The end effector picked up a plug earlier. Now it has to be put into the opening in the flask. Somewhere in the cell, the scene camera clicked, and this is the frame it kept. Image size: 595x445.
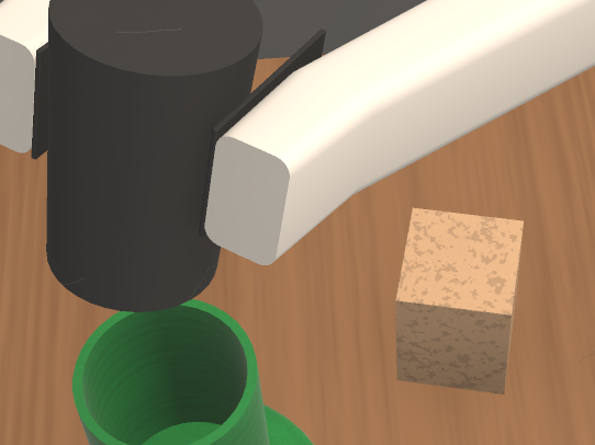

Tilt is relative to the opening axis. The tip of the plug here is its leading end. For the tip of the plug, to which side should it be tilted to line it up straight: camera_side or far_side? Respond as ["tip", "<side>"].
["tip", "far_side"]

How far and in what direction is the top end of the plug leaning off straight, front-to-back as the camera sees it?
12° away from the camera

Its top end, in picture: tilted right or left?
right

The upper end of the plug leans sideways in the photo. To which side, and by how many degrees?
Right, 15°

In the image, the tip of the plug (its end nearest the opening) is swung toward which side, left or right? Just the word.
left
